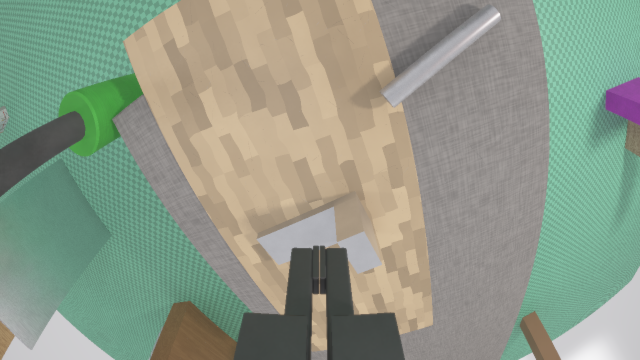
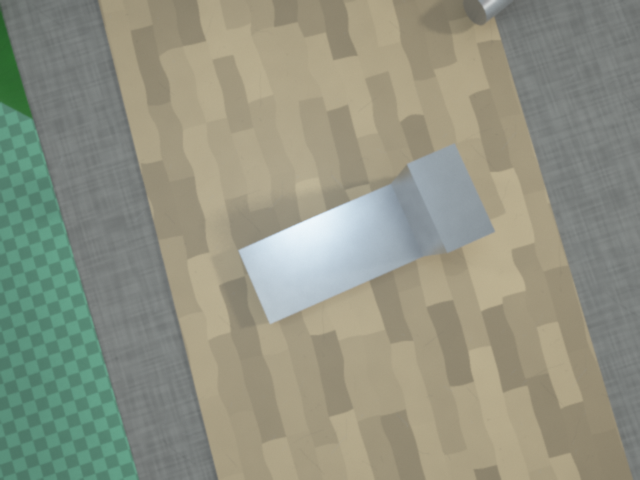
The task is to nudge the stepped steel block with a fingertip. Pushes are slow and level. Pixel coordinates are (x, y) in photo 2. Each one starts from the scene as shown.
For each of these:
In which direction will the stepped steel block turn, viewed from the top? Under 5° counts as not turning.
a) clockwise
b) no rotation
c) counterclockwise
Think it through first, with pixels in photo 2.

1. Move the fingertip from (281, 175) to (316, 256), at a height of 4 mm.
Center of mass: (390, 226)
Looking along the push, its line passes 49 mm right of the center of mass.
Pushing on the right turns it counterclockwise.
Answer: c

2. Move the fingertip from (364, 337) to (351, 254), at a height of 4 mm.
Center of mass: (390, 226)
Looking along the push, its line passes 25 mm left of the center of mass.
Pushing on the left turns it clockwise.
Answer: a
